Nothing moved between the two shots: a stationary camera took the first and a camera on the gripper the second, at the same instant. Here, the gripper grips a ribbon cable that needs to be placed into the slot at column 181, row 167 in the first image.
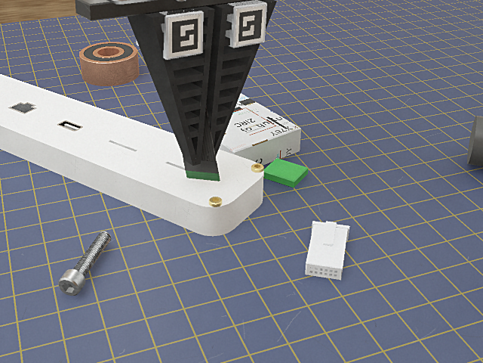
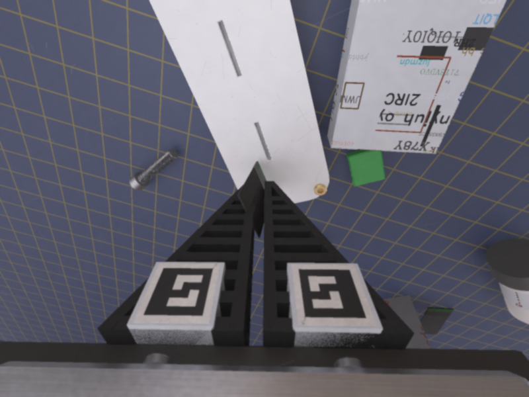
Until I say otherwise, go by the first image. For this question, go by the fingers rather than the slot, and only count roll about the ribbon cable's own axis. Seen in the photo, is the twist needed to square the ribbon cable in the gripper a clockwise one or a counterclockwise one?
It's a clockwise twist.
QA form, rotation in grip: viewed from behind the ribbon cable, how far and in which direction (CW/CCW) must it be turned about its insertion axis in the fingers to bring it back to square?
23° CW
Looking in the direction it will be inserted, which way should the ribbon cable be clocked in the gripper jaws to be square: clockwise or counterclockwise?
Clockwise
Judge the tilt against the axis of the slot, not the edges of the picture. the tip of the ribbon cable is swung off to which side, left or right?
right
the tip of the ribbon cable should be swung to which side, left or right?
left
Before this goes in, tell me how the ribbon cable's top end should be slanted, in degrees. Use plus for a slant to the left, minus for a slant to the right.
-8°
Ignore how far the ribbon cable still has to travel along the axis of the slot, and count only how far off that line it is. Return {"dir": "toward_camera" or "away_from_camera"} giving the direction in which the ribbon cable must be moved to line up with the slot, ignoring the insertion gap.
{"dir": "away_from_camera"}
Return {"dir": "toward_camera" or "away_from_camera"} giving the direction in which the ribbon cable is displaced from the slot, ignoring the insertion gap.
{"dir": "toward_camera"}
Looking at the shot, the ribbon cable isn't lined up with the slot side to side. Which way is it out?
Right
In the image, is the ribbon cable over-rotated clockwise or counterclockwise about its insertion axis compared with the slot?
counterclockwise
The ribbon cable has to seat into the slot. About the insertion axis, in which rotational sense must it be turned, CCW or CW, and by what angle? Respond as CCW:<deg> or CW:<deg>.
CW:6
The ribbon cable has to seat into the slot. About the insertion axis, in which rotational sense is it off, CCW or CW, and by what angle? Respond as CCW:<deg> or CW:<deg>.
CCW:6
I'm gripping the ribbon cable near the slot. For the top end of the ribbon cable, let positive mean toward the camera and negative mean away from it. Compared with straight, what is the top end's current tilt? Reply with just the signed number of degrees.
-8
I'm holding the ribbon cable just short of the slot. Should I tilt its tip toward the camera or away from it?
Away from the camera.
